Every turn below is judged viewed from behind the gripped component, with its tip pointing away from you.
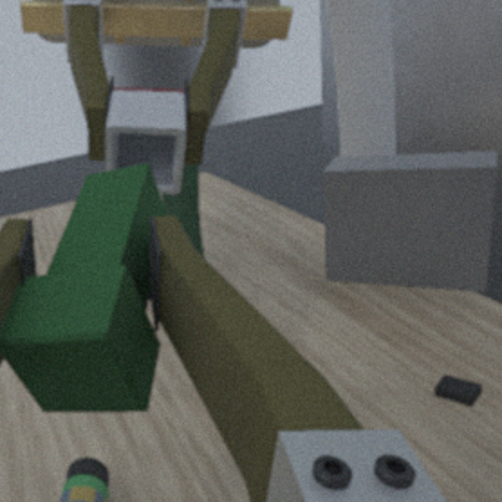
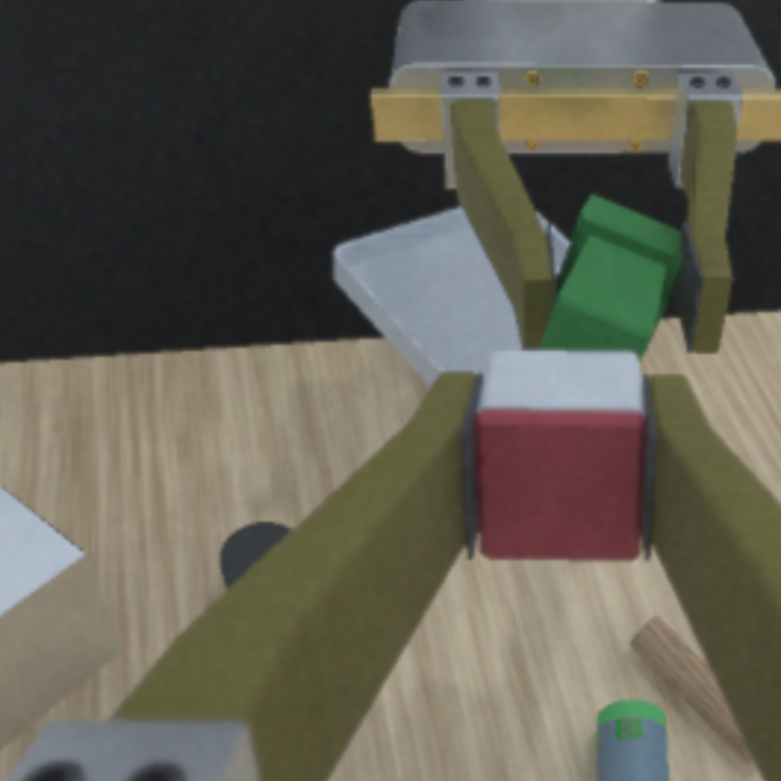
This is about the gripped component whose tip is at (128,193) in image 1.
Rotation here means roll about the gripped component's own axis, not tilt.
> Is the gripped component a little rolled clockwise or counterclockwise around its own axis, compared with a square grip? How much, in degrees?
counterclockwise, 20.0°
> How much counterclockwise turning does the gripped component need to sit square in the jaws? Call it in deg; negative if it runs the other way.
-20.0
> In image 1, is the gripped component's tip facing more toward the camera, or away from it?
away
